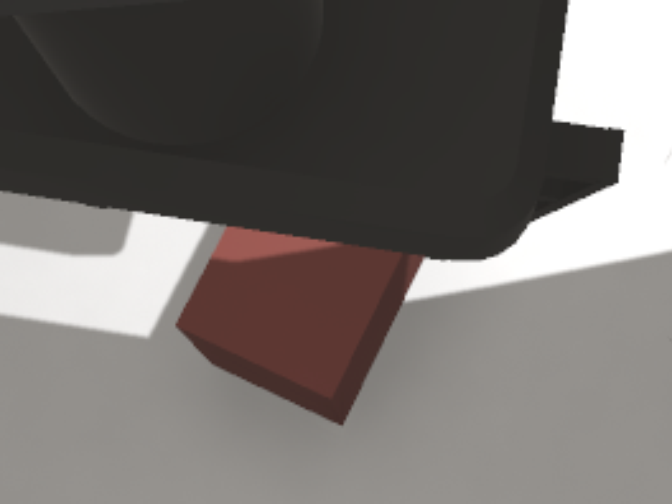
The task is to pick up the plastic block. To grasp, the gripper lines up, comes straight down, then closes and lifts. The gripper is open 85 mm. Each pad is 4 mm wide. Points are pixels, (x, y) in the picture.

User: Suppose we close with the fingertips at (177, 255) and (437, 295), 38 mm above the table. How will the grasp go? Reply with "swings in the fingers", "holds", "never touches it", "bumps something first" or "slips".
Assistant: holds
